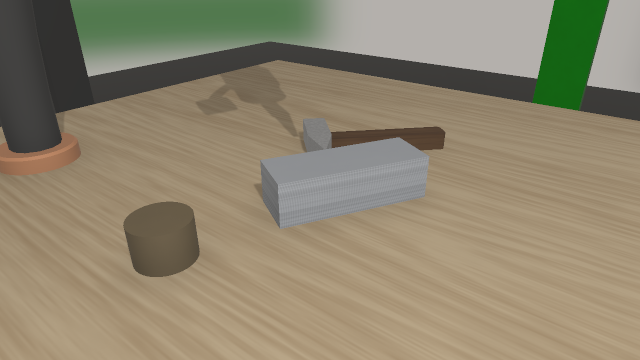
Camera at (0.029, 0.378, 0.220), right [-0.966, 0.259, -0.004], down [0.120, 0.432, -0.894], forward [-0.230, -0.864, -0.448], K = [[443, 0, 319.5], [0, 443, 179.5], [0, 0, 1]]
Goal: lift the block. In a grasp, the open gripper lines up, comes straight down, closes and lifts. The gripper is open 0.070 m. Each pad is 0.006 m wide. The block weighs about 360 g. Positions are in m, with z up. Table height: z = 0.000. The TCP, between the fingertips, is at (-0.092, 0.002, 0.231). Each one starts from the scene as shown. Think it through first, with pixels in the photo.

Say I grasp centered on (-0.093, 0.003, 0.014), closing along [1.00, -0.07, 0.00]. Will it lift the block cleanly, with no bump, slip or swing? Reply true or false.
Open fingertips: (306, 191) and (374, 184)
Their height above the table: 0.014 m
Way in: a finger hits the block at (306, 163).
Answer: false

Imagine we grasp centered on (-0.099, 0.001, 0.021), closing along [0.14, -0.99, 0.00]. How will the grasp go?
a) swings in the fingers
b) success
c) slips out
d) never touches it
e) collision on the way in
Open fingertips: (331, 166) and (362, 194)
Their height above the table: 0.021 m
Way in: clear.
The fingers overlap it by 0.025 m from their tips.
Width at the pads: 0.056 m
Once gripped, the pads press on it head-on.
Weight: about 360 g
Center of mass: (344, 179), 0.003 m horizontally from the middle of where it's gripped
The pads can hold that.
Answer: b

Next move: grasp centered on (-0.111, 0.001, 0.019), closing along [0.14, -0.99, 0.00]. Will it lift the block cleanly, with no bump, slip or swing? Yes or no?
Open fingertips: (342, 166) and (374, 195)
Their height above the table: 0.019 m
Way in: clear.
The fingers overlap it by 0.027 m from their tips.
Width at the pads: 0.055 m
Once gripped, the pads press on it head-on.
Weight: about 360 g
Center of mass: (344, 179), 0.014 m horizontally from the middle of where it's gripped
The pads can hold that.
Answer: Yes

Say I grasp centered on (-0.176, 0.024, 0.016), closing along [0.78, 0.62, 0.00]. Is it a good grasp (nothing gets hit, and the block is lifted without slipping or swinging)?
Open fingertips: (410, 198) and (439, 172)
Their height above the table: 0.016 m
Way in: clear.
The fingers overlap it by 0.029 m from their tips.
They only catch its edge, so the first finger pushes it aside.
Answer: No
